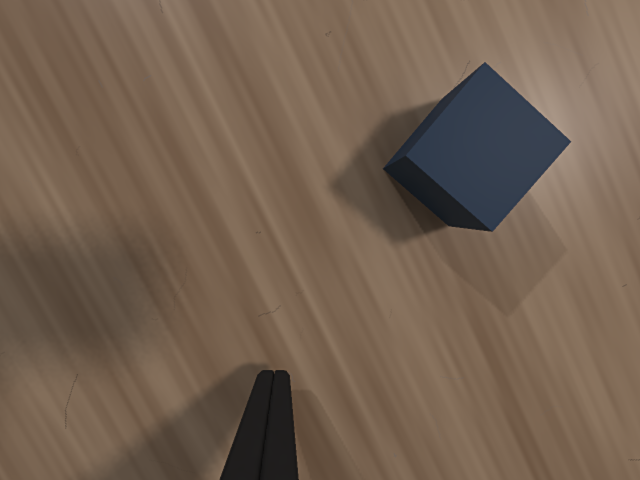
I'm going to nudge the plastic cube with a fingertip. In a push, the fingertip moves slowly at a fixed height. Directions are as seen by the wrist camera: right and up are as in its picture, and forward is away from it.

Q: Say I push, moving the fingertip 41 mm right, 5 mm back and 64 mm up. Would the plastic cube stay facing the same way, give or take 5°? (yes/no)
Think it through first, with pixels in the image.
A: The push goes from (274, 373) to (417, 151).
In the image, it goes mostly up.
The center of mass is at (464, 157). Projected to the push's height, it's at (458, 159).
The push's line passes left of the center of mass.
Pushing up, left of the center of mass, turns it clockwise.
Answer: no
